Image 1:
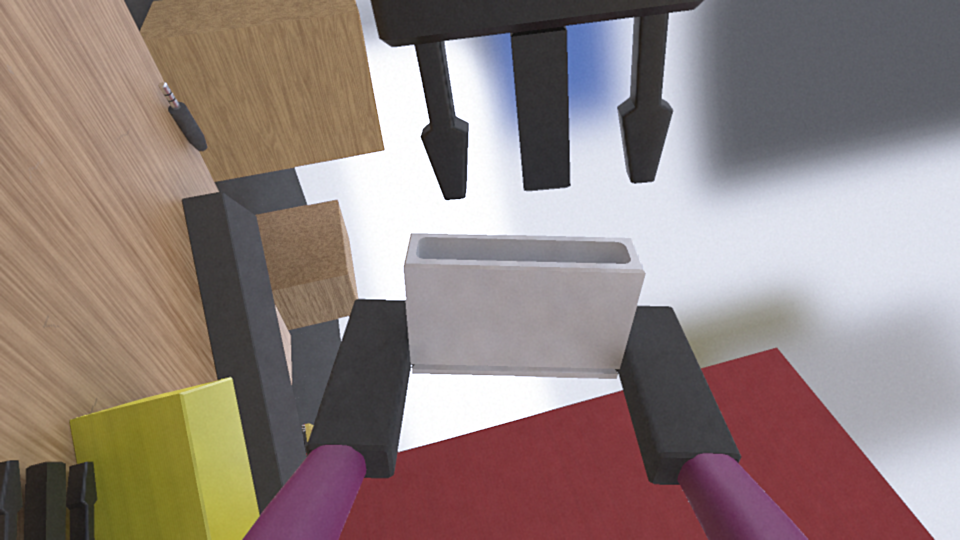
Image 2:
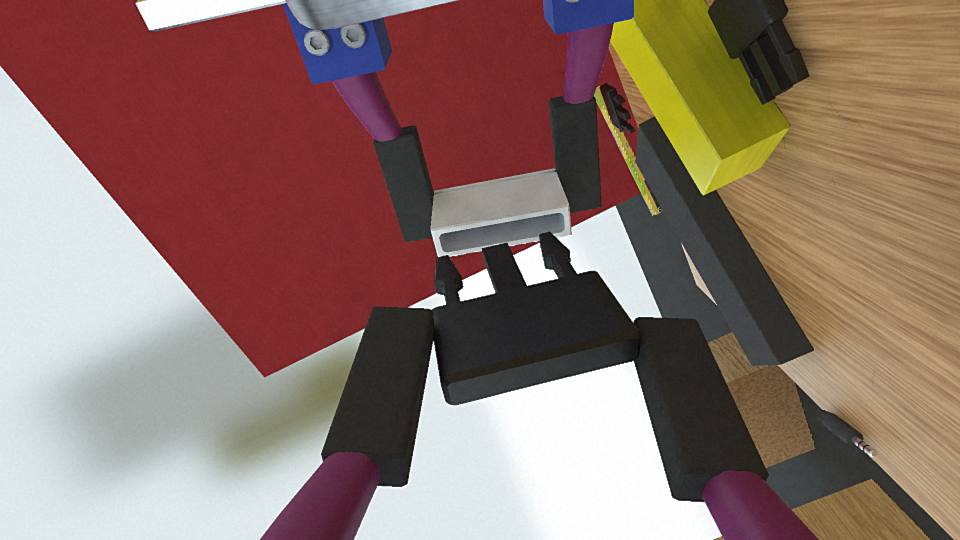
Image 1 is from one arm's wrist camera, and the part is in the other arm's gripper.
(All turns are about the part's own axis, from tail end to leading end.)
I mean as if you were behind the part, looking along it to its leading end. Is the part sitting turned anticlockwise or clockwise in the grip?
anticlockwise
